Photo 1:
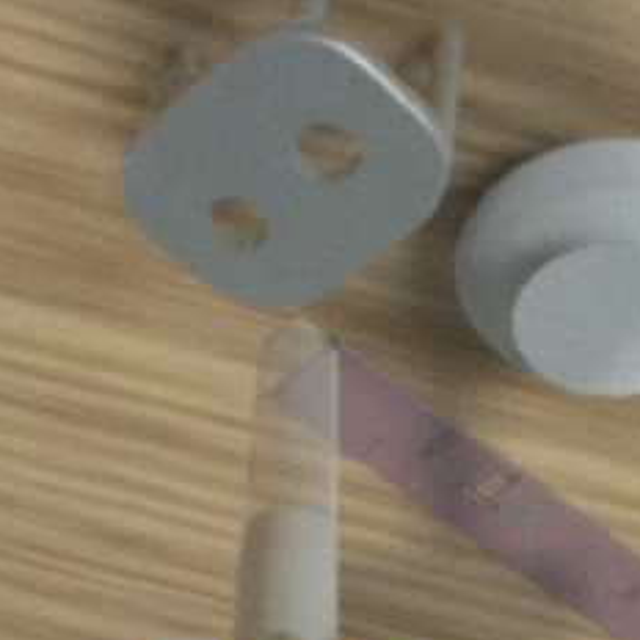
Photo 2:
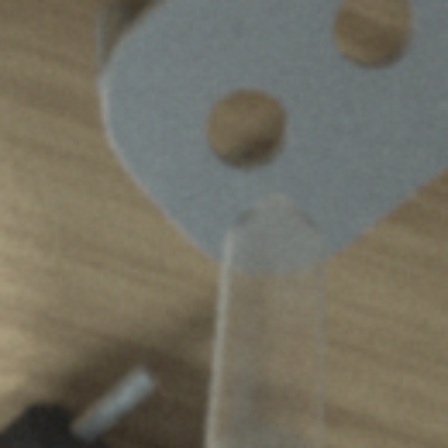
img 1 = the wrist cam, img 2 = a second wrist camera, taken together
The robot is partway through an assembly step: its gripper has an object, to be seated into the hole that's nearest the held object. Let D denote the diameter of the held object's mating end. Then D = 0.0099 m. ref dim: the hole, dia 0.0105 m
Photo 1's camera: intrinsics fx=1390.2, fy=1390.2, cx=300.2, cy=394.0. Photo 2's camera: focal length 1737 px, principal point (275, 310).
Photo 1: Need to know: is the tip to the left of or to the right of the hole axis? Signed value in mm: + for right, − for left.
1.0
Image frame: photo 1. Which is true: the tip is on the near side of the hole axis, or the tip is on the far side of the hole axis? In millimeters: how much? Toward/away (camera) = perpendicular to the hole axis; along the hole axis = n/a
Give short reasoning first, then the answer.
Photo 1: tip at (299, 325), hole at (326, 153)
Photo 2: tip at (276, 204), hole at (248, 129)
Let g be the gap along the axis, d the offset away from photo 1's camera, and s the offset to the right in photo 1
s ≈ 1.0 mm
In photo 1 it looks 22.5 mm out along the axis: 0.57 g + 0.82 d = 22.5
In photo 2 it looks 8.3 mm out along the axis: 0.31 g - 0.81 d - 0.5 s = 8.3
Solving: g = 35.5 mm, d = 2.7 mm
=> 2.7 mm to the far side
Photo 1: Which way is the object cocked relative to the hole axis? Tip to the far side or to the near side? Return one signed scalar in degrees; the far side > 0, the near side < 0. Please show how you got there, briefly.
Tip at (299, 325)
50 mm back along its center line: (287, 574)
If it were straight, that would be at (239, 633)
The difference has a component of 58.5 px to the near side
At about 5.86 px/mm, that's 58.5 / 5.86 = 10.0 mm
Its rear end leans asin(10.0 / 50) = 12° that way, so its tip points to the far side
=> 12
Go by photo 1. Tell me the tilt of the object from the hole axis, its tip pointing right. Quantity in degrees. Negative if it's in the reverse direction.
-4
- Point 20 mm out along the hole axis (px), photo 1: (309, 235)
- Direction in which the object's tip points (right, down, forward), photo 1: [0.02, -0.55, 0.84]
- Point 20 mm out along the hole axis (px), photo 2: (263, 182)
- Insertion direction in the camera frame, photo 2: [-0.10, -0.39, 0.91]
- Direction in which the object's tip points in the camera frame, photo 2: [0.02, -0.55, 0.84]
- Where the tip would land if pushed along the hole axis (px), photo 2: (246, 106)
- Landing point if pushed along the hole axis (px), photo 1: (329, 170)
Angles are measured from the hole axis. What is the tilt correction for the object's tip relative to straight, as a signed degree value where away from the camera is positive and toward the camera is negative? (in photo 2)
+8°
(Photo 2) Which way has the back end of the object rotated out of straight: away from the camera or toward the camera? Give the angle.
Away from the camera, 8°
